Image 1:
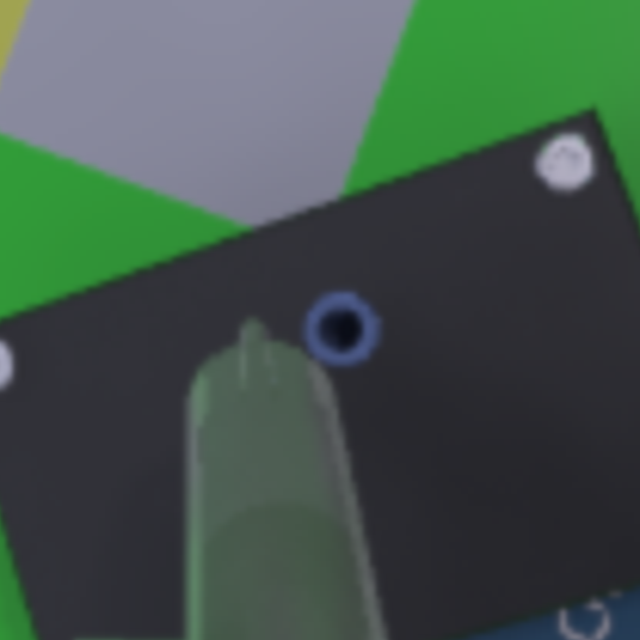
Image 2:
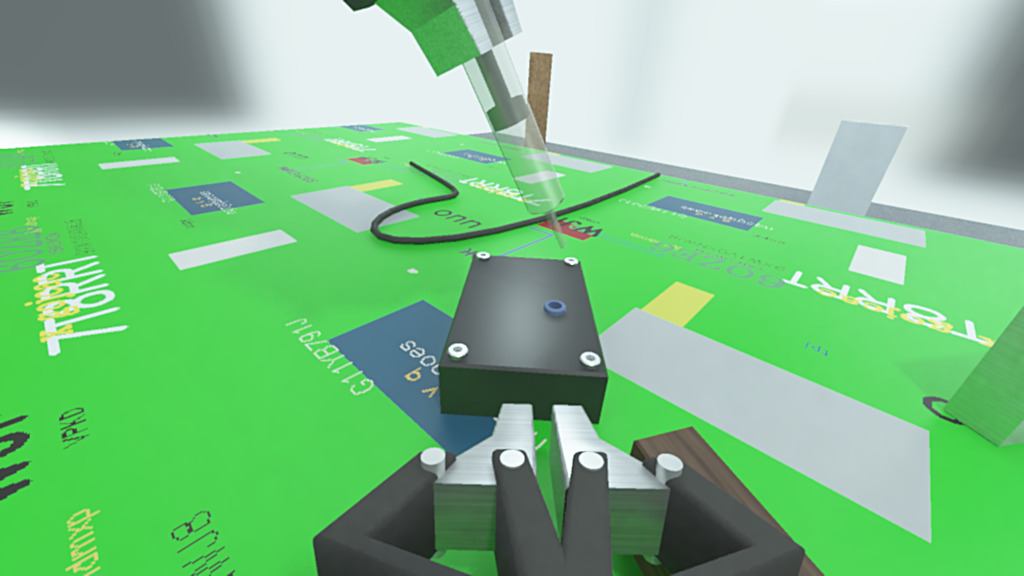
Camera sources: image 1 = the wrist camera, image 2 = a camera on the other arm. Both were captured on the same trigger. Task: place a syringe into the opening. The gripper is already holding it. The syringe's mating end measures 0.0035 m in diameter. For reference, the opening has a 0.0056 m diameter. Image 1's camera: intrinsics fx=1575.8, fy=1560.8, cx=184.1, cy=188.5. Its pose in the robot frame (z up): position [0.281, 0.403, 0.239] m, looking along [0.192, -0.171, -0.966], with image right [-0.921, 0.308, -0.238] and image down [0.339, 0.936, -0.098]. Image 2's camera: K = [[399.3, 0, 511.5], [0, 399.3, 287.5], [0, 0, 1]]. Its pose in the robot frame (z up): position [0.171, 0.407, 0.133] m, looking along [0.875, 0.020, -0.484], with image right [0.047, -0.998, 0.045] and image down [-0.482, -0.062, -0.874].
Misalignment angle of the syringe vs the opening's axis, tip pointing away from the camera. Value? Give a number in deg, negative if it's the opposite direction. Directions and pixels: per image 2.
+8

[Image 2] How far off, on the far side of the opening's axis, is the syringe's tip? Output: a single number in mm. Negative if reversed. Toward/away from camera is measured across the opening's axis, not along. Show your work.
Tip at (563, 246), opening at (555, 305)
Gap along the axis ≈ 22.6 mm
Pushed straight in, it lands at (557, 297)
Its miss has a component of 7.6 px further from the camera
Scale that way ≈ 1.26 px/mm
Offset = 7.6 / 1.26 = 6.0 mm
Answer: +6.0
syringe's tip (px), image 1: (253, 332)
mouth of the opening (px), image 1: (340, 329)
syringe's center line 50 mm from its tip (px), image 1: (280, 586)
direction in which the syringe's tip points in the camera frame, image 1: [0.00, -0.30, 0.95]
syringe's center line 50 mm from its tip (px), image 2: (509, 117)
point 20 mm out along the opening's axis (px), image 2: (560, 259)
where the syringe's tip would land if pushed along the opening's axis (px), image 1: (290, 334)

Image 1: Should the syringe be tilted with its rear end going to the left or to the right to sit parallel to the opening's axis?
left

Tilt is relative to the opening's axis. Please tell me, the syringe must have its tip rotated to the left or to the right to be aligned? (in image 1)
To the right.
